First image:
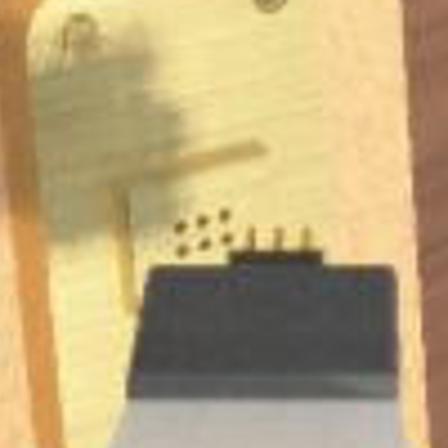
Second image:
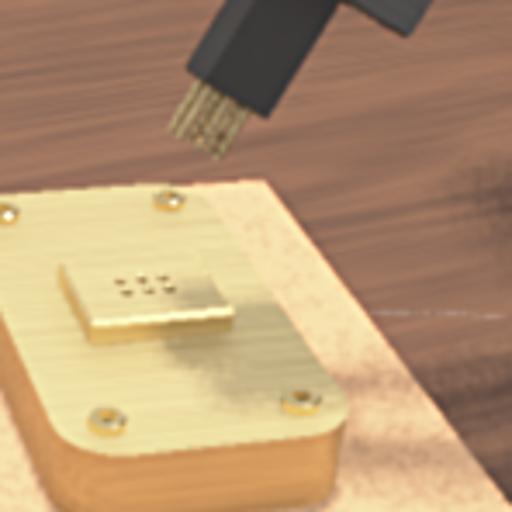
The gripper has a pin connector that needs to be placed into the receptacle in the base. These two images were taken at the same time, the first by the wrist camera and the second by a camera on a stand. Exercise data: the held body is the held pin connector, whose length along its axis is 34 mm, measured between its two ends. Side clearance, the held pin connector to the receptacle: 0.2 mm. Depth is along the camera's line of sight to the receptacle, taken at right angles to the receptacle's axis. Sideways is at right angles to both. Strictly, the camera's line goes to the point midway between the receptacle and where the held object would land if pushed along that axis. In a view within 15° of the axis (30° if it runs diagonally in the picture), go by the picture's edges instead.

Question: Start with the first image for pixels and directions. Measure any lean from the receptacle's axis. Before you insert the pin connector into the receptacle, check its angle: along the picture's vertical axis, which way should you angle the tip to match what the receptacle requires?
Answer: Down
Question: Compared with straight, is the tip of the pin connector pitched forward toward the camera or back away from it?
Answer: The tip is pitched back away from the camera.
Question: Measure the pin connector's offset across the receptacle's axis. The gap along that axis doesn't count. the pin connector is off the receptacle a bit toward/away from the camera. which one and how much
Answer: toward, 5 mm
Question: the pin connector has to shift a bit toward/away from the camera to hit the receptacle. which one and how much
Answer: away, 5 mm
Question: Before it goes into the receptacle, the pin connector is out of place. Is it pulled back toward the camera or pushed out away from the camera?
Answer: Pulled back
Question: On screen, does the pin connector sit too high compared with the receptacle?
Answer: Yes
